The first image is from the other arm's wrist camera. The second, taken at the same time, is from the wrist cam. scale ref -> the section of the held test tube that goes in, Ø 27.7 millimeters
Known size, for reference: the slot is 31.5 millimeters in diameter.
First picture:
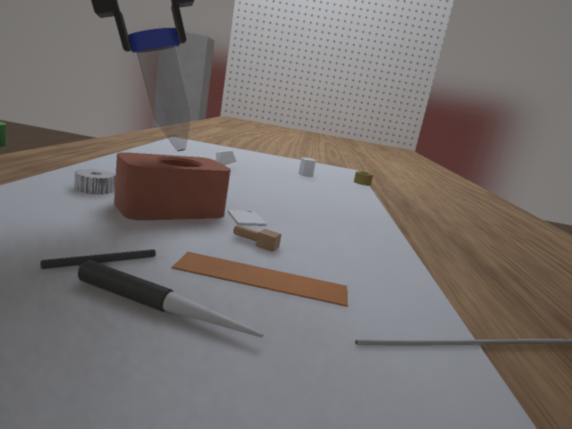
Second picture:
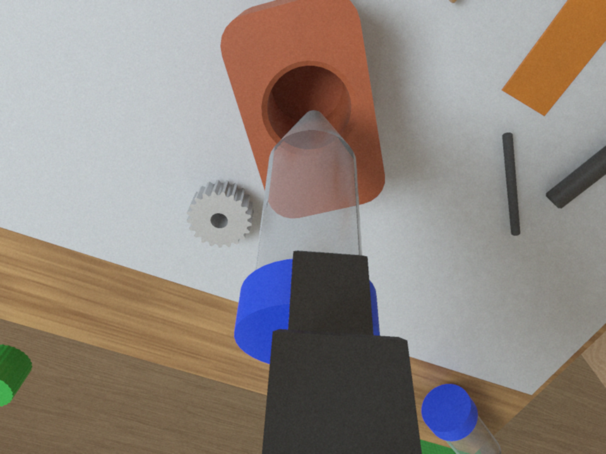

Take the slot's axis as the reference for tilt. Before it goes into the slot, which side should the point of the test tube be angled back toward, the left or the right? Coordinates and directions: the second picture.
It should be angled back toward the left.
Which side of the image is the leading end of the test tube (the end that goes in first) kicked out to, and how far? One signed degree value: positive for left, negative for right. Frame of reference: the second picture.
-4.8°
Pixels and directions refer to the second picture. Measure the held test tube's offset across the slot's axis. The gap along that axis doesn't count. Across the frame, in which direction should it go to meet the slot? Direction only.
left
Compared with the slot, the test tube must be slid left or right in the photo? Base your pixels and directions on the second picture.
Left
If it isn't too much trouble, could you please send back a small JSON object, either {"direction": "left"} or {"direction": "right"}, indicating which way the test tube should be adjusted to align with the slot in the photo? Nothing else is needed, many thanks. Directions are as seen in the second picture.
{"direction": "left"}
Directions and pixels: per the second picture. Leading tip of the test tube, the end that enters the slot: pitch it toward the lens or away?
Away
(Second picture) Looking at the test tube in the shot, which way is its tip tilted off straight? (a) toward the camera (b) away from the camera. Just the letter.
a
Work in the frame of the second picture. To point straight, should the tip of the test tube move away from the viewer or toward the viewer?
away
